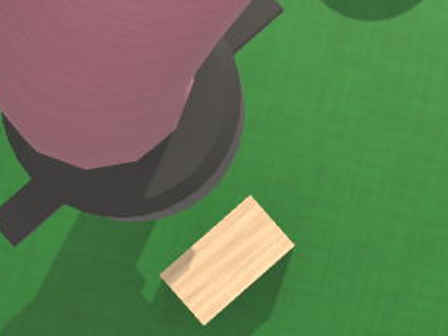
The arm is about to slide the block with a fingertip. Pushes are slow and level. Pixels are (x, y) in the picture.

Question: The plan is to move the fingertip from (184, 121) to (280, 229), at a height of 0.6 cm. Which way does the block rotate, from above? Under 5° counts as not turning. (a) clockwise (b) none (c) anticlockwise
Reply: a
